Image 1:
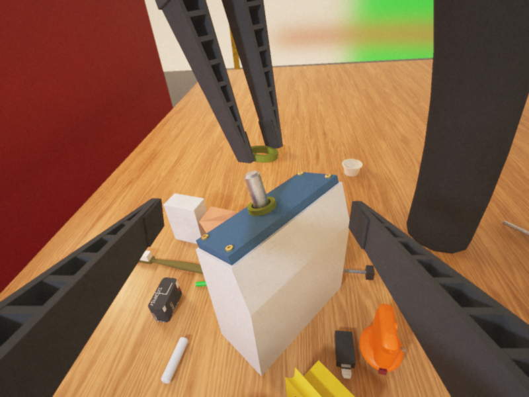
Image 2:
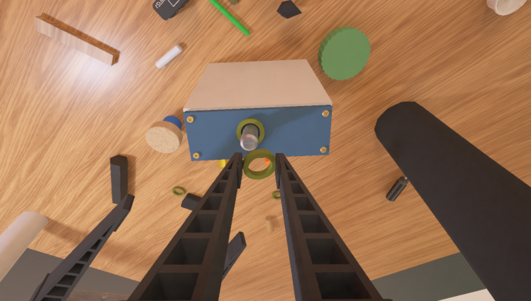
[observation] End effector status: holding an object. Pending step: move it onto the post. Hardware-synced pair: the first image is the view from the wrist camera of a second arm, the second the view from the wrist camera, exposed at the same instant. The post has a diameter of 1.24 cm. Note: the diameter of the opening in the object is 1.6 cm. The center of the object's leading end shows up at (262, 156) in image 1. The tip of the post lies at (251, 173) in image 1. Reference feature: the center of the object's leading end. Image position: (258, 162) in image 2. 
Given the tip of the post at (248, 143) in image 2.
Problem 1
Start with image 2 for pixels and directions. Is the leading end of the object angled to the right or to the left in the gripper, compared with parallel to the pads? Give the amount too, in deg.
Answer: Unclear from this view: probably between 27° left and 7° right. I'd look again from closer, or from another side.
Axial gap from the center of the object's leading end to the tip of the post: 10.7 mm
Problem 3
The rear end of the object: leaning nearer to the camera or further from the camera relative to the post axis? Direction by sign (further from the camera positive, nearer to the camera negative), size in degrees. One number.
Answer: 15
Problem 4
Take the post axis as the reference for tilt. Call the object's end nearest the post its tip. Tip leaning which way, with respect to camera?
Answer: Toward the camera.
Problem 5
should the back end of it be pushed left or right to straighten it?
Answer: left
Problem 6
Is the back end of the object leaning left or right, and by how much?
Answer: Right, 13°
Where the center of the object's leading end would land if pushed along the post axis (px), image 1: (266, 170)
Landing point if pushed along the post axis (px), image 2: (258, 156)
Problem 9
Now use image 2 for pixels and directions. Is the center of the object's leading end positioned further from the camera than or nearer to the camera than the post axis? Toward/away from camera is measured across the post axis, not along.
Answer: Further
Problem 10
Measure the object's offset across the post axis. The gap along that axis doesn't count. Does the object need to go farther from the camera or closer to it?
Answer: Closer to the camera, by 9.2 mm.
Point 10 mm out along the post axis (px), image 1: (247, 160)
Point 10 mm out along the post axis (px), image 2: (248, 148)
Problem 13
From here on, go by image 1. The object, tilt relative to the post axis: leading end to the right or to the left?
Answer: Left
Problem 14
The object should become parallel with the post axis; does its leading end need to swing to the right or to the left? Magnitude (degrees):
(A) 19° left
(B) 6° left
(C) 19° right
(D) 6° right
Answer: C
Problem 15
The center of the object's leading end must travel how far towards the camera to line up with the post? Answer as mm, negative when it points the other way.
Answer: -4.3
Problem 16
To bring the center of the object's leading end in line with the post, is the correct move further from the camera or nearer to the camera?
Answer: Further
